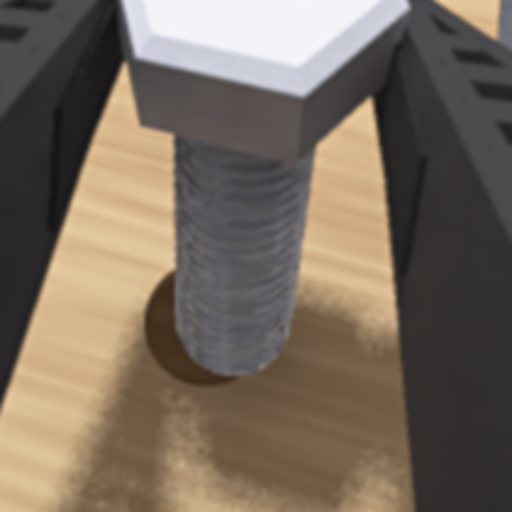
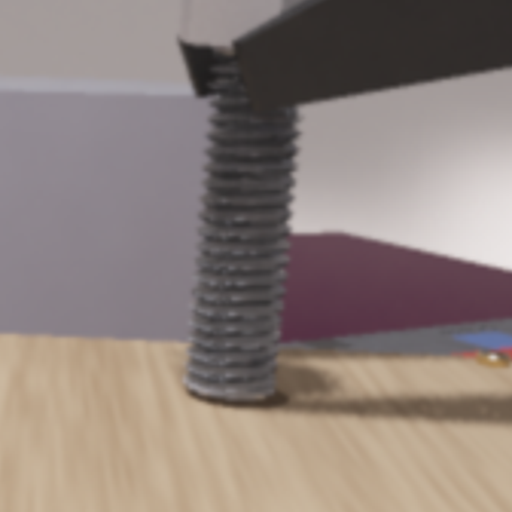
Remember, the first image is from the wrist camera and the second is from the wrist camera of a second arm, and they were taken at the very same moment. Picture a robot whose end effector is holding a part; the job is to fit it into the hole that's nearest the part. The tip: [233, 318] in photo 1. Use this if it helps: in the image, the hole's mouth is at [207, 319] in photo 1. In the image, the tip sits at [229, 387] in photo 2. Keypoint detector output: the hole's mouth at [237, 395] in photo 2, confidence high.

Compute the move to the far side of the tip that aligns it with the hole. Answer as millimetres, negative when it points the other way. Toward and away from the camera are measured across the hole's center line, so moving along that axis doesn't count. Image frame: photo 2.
-3.3
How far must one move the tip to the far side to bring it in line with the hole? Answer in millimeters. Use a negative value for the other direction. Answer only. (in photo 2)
-3.3
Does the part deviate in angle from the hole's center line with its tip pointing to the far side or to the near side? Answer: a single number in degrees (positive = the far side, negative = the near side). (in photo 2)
2
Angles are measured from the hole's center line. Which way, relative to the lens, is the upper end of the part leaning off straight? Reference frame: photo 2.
Toward the lens
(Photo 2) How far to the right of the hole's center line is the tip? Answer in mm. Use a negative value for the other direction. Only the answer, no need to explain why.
-1.6
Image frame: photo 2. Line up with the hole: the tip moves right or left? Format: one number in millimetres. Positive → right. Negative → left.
1.6
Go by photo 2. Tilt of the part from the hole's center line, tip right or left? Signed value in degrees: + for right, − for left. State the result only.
-1
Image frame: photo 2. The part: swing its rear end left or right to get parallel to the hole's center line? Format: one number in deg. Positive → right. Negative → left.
-1
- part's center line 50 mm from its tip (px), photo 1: [249, 81]
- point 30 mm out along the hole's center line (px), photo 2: [253, 215]
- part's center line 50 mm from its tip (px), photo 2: [258, 84]
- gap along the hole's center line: 0.4 mm
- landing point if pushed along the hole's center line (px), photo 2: [228, 389]
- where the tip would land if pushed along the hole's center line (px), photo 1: [233, 319]
